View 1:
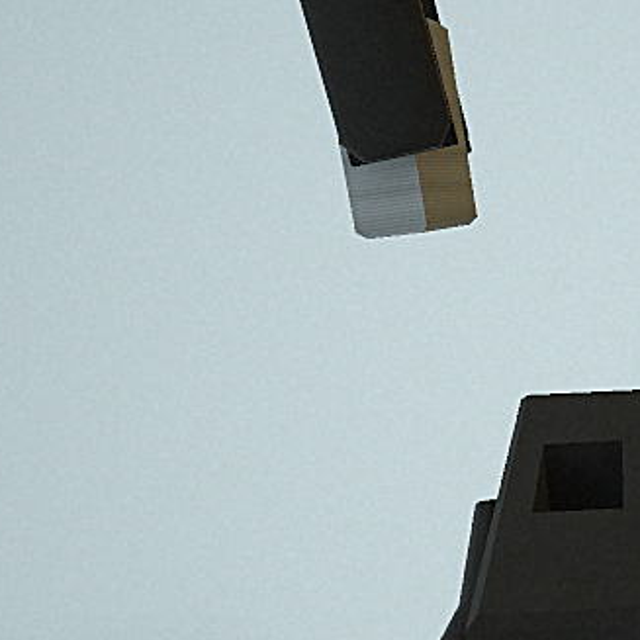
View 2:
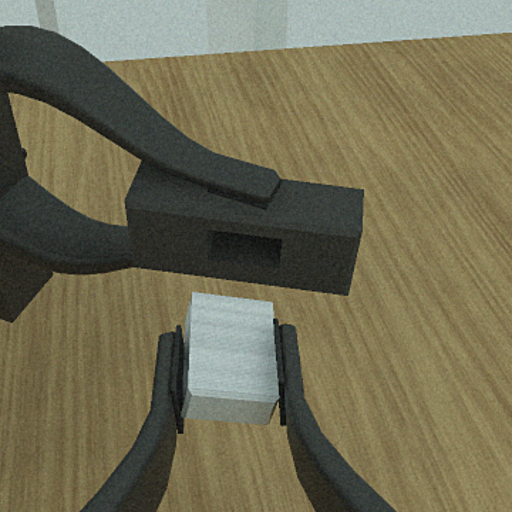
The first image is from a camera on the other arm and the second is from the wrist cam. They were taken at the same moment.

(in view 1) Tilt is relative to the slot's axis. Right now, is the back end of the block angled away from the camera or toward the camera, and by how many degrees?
Away from the camera, 11.0 degrees

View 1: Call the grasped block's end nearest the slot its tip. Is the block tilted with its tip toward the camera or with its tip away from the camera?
It's tilted 11.0° with its tip toward the camera.

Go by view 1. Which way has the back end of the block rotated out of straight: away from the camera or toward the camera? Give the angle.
Away from the camera, 11.0°

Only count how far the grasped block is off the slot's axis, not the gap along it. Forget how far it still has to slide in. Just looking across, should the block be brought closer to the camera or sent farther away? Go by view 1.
closer

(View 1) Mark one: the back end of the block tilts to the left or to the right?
left

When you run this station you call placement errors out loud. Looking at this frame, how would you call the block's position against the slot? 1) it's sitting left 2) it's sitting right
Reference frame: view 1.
1
